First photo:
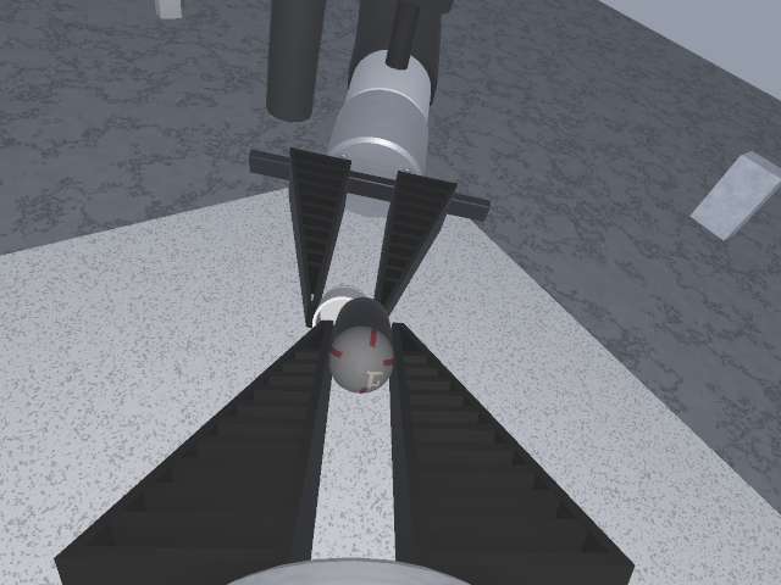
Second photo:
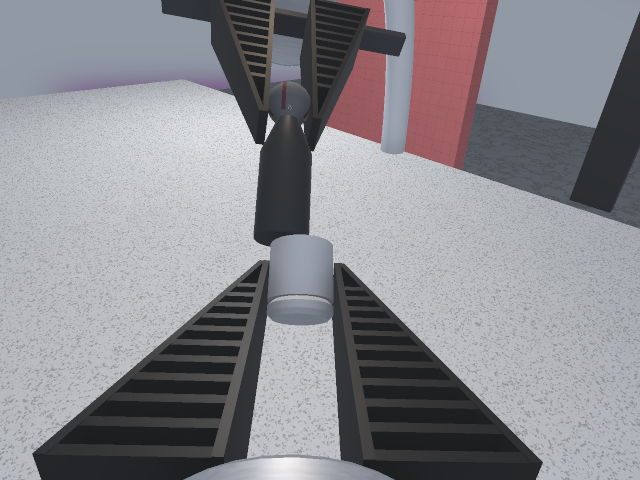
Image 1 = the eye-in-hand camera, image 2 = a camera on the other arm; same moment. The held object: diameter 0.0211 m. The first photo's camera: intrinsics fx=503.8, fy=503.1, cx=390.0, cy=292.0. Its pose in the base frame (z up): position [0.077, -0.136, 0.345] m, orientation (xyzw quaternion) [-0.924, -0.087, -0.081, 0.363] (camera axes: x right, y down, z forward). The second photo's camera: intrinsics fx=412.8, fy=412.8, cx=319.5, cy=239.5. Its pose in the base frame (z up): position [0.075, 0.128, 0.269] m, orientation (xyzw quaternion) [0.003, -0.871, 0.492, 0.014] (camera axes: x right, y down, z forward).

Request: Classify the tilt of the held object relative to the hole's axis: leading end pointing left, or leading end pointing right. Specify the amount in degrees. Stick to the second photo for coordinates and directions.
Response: 1° left
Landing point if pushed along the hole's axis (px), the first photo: (363, 322)
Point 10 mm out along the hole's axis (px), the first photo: (340, 332)
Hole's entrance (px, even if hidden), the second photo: (301, 246)
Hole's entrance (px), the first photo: (342, 325)
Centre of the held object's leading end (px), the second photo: (281, 240)
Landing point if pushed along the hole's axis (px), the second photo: (281, 243)
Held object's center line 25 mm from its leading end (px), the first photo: (362, 334)

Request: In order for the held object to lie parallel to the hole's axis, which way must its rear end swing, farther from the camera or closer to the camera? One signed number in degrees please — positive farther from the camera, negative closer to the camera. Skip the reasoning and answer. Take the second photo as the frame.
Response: 5

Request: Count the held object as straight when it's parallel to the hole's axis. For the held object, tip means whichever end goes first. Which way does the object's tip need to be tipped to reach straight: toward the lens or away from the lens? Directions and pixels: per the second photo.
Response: Toward the lens, by 5°.

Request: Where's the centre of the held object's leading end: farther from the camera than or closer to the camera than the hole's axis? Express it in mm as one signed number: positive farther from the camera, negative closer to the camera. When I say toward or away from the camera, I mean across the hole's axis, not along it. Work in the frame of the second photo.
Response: -3

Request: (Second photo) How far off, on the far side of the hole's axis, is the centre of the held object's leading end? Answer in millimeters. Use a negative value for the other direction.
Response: -3
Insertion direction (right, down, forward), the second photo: [-0.01, 0.92, -0.38]
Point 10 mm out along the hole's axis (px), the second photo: (302, 223)
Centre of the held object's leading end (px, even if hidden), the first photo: (363, 322)

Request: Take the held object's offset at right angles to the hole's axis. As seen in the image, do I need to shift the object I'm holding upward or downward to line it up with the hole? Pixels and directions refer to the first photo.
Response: downward
